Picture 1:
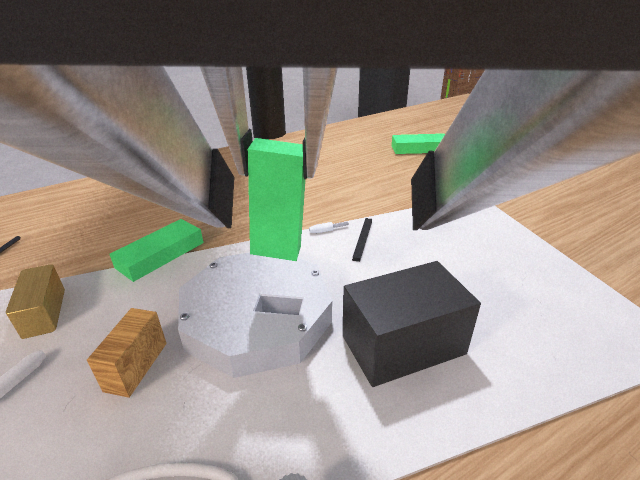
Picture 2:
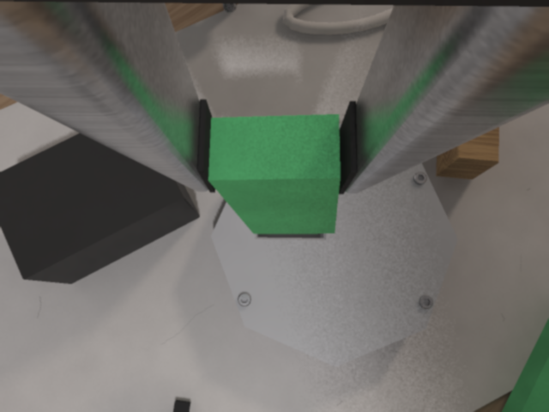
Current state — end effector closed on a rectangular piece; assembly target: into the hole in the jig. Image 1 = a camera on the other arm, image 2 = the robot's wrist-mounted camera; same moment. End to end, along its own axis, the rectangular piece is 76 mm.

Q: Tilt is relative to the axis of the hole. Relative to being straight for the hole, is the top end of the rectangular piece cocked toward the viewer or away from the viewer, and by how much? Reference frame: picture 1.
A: Toward the viewer, 3°

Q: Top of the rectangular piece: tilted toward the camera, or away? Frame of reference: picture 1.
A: Toward

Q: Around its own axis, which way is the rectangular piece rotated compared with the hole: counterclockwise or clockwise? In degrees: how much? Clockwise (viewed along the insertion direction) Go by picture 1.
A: 0°

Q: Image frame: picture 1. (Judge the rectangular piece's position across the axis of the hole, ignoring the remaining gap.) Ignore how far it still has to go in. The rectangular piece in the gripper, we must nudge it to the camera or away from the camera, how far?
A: To the camera, 5 mm.

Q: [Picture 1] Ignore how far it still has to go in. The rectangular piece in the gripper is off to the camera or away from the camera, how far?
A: Away from the camera, 5 mm.

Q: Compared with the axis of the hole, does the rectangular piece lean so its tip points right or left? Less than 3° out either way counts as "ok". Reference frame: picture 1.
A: left

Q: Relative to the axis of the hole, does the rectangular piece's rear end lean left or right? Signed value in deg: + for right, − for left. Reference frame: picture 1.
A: 5

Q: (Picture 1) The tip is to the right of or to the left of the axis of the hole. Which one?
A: right

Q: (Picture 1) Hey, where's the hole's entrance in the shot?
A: [279, 304]

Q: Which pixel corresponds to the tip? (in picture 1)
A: [275, 250]

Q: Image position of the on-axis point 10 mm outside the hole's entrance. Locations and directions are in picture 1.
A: [278, 293]

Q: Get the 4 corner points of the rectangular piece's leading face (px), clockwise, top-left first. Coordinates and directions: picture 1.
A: [256, 240], [300, 246], [296, 261], [250, 254]

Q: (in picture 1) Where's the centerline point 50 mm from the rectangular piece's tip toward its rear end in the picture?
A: [277, 186]

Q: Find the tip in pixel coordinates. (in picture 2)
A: [293, 213]

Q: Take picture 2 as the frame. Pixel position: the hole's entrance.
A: [290, 220]

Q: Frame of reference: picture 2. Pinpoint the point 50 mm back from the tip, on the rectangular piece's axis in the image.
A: [283, 177]

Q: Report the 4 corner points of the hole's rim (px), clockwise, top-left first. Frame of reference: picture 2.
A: [257, 202], [323, 203], [323, 237], [256, 237]

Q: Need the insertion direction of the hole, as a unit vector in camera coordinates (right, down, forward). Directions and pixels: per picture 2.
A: [0.00, 0.20, 0.98]

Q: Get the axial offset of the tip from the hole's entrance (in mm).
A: 45 mm

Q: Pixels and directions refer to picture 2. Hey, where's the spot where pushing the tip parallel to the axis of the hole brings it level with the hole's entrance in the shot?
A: [290, 230]

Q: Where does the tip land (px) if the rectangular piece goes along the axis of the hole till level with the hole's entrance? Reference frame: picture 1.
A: [280, 299]
